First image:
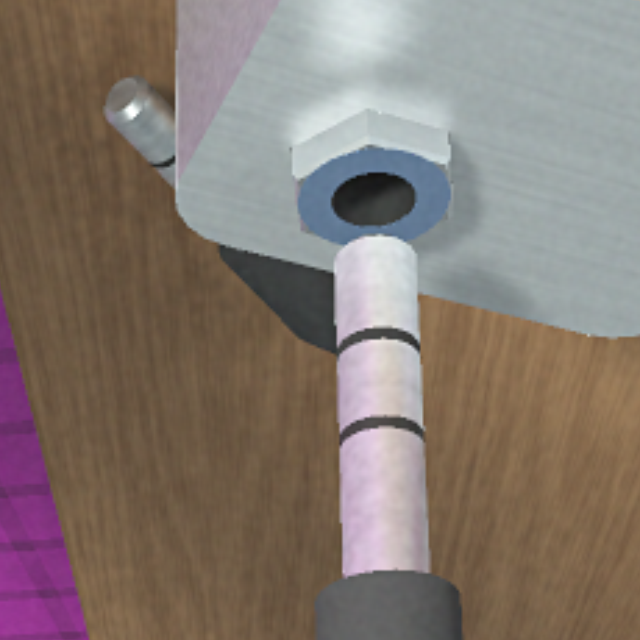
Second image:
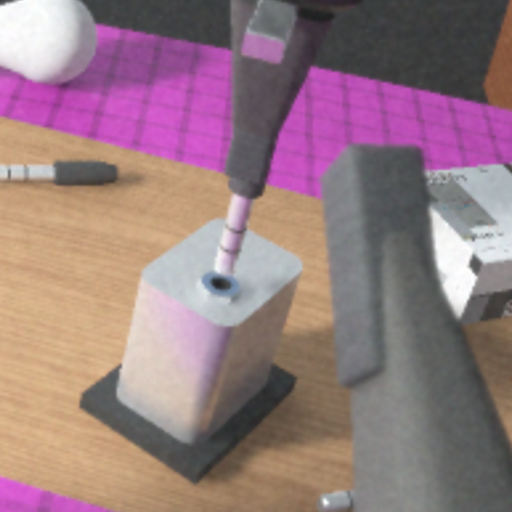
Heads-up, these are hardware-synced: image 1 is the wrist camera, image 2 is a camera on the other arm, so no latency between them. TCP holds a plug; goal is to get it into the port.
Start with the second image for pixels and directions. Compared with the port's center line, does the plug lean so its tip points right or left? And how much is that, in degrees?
0°
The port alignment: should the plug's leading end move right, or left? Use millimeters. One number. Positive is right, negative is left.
0.0
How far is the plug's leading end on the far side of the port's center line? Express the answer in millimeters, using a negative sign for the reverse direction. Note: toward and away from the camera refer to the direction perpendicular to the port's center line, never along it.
-0.1
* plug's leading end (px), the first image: (374, 250)
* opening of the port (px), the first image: (373, 200)
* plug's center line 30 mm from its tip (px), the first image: (387, 601)
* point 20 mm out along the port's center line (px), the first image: (381, 422)
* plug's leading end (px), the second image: (224, 271)
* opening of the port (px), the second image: (220, 283)
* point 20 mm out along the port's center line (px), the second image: (234, 230)
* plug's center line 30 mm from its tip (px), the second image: (245, 188)
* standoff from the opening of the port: 4.7 mm
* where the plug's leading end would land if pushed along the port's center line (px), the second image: (220, 283)
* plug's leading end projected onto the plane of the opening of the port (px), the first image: (372, 199)
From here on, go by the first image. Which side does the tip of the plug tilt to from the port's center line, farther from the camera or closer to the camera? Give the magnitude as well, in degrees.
0°
